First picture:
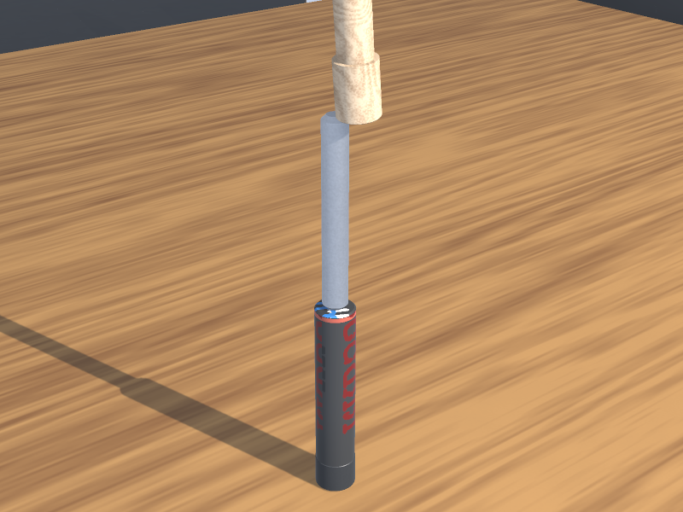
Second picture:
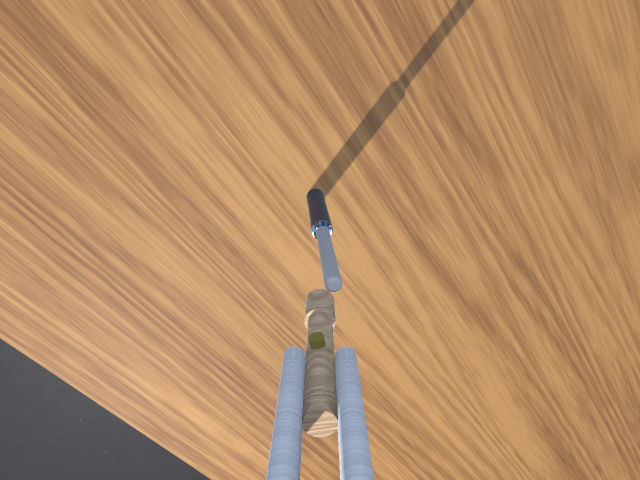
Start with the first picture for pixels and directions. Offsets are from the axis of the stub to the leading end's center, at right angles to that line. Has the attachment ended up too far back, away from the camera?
No
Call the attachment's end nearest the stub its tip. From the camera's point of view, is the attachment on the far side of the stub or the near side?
The near side
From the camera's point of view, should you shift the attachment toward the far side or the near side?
The far side
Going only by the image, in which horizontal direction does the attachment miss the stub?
Rightward
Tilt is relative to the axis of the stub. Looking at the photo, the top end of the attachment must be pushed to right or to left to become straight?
right
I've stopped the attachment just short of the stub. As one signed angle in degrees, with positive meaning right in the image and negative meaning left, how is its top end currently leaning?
-3.6°
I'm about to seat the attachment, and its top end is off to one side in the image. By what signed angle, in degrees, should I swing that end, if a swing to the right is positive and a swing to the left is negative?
3.6°
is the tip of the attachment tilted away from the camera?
yes
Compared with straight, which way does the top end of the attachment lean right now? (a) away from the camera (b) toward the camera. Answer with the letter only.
b
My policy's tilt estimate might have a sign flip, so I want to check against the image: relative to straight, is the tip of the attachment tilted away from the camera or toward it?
The tip is tilted away from the camera.
